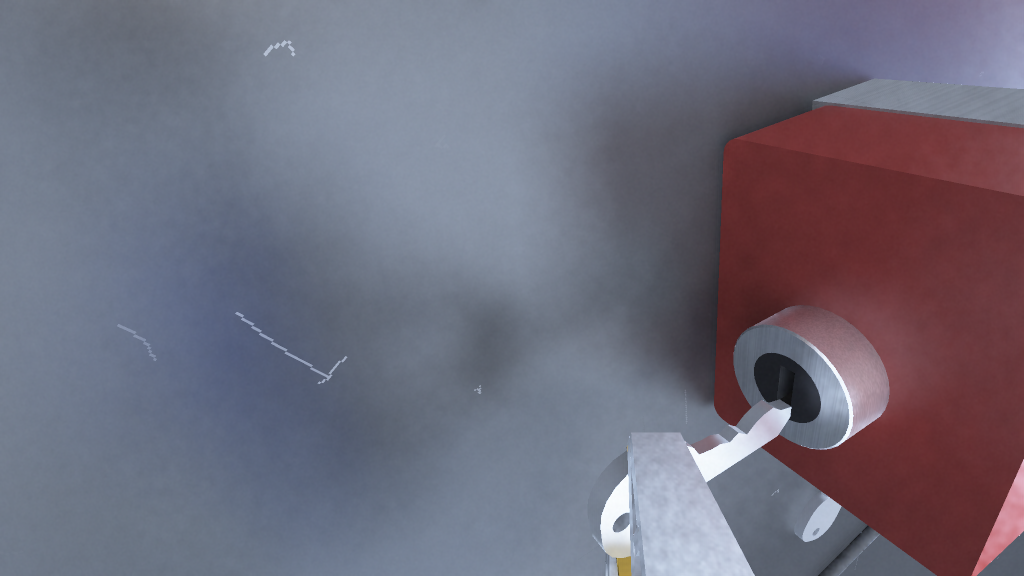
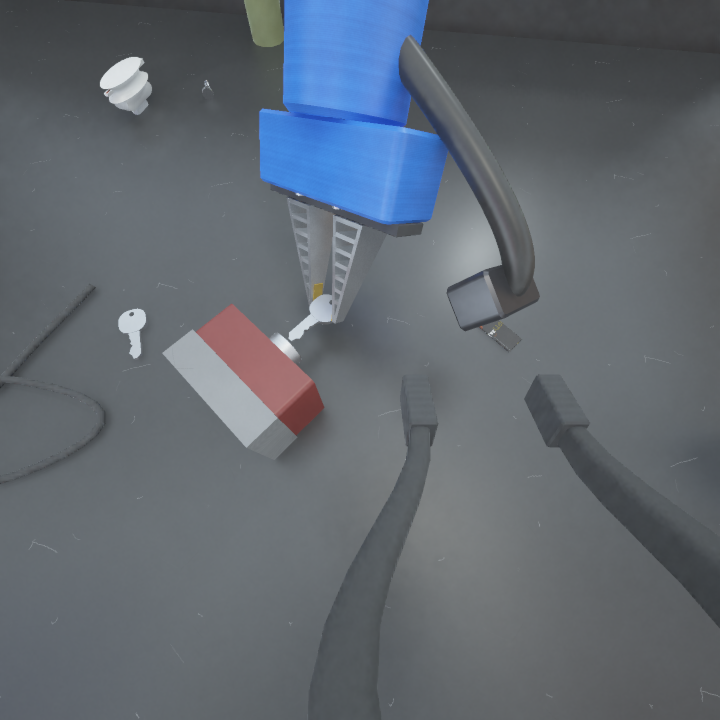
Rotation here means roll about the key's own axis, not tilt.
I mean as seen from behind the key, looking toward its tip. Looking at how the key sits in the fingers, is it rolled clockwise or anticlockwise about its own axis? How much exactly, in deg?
18° anticlockwise
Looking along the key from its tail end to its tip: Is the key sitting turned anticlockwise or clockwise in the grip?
anticlockwise
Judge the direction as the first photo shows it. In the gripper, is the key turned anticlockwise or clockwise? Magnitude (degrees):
18° anticlockwise
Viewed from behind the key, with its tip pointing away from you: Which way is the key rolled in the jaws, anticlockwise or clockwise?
anticlockwise
